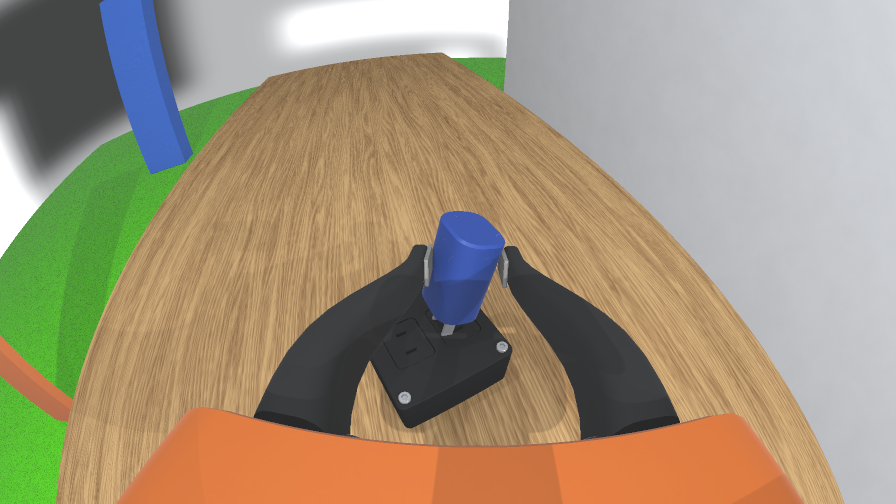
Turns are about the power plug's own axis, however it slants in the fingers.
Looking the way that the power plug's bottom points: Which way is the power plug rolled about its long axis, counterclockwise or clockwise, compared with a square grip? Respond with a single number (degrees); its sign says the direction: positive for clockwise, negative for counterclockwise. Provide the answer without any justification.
-27.8
